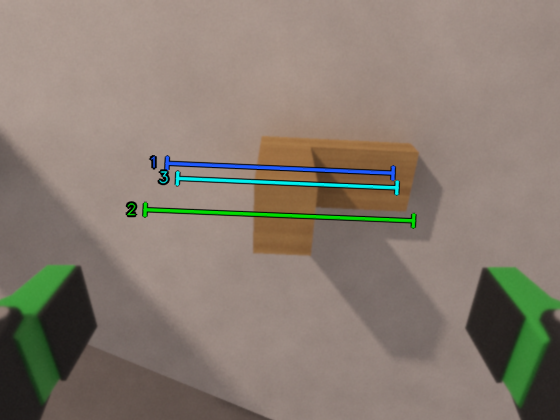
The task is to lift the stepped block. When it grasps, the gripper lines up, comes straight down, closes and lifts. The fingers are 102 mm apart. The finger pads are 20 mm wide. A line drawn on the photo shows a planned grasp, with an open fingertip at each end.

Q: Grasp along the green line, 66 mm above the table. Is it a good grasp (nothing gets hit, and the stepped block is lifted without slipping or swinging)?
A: No
